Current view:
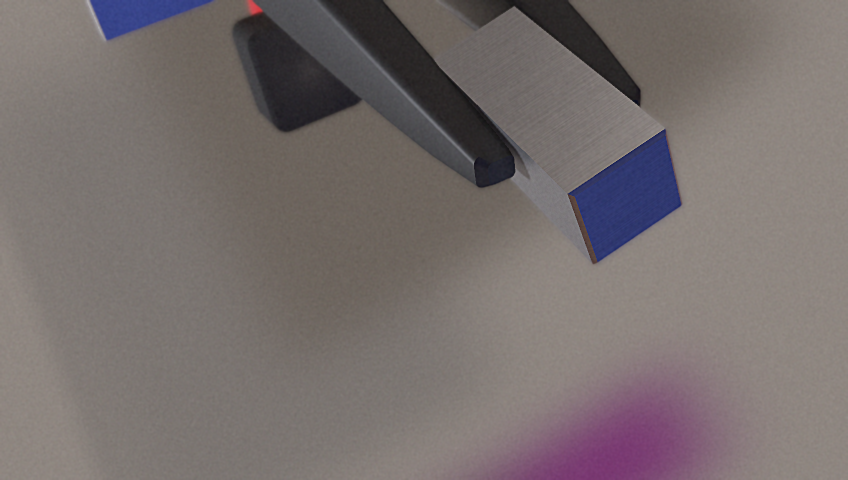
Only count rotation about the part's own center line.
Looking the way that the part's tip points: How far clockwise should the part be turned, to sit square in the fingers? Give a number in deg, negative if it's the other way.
-13

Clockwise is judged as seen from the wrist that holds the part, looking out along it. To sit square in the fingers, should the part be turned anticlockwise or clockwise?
Anticlockwise

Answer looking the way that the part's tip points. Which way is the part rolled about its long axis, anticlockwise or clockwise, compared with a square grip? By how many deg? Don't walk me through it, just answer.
13° clockwise
